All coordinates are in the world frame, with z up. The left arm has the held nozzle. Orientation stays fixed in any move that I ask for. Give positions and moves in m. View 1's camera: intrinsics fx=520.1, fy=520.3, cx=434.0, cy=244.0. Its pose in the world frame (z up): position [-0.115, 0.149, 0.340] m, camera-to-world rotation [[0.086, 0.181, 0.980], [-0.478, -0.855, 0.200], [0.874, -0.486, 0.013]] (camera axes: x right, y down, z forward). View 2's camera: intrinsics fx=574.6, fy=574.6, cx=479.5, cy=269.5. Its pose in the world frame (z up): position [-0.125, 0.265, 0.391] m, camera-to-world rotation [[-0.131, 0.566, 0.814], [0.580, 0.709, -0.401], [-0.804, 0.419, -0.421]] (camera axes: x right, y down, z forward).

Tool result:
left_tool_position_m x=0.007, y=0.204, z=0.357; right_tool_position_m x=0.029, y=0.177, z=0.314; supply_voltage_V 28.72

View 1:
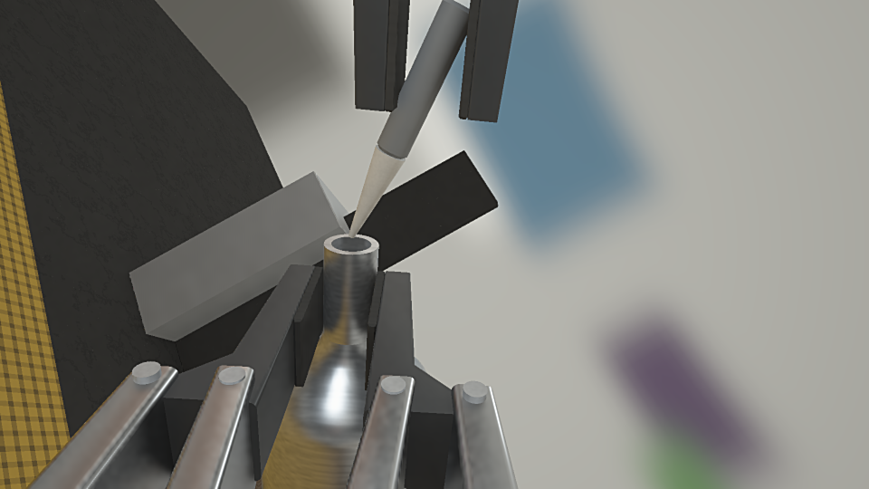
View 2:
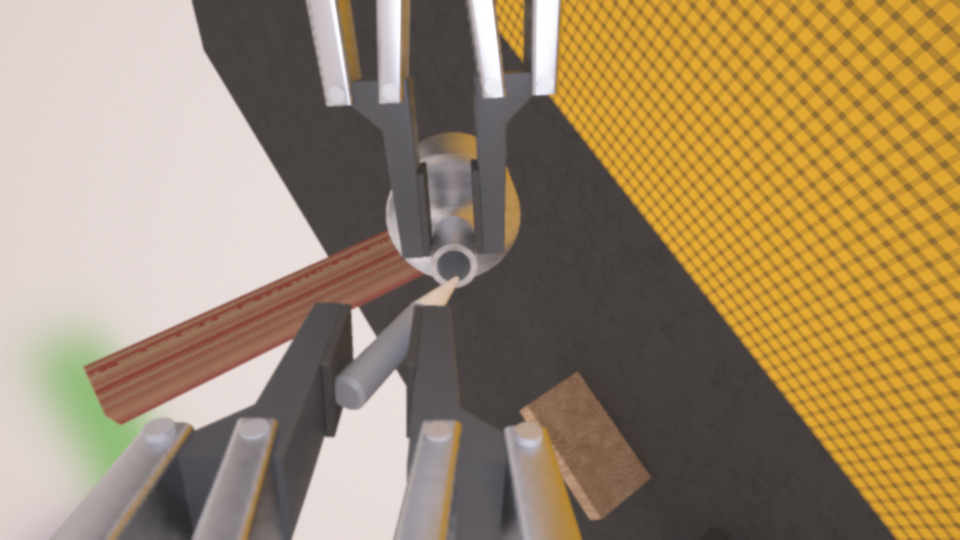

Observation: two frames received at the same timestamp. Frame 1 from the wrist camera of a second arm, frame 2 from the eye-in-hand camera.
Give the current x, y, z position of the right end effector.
x=0.029, y=0.177, z=0.314
